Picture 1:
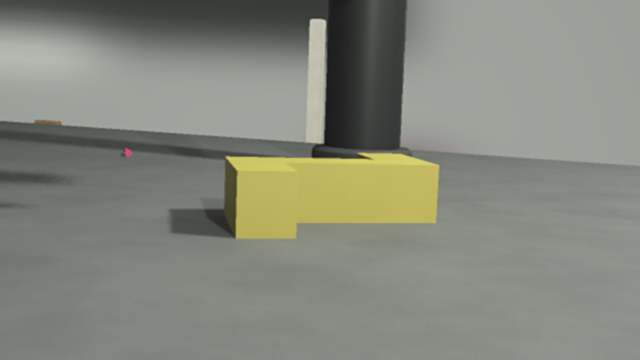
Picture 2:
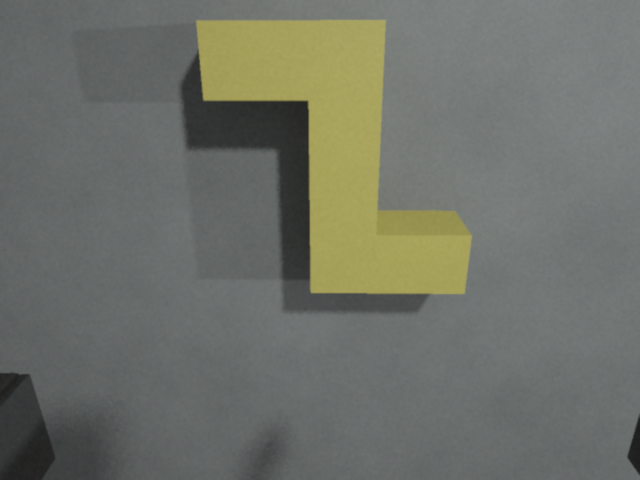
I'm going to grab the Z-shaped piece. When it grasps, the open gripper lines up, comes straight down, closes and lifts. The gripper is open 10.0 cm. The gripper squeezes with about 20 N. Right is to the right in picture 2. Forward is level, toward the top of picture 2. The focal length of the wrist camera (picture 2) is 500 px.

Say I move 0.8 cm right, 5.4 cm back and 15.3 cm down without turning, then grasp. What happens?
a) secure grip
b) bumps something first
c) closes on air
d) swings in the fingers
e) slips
b

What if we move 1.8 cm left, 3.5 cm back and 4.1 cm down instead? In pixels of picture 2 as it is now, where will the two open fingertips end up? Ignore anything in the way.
(87, 409) and (452, 407)

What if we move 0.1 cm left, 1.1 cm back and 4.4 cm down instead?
(137, 329) and (524, 325)

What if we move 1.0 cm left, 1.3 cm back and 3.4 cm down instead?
(86, 359) and (500, 356)
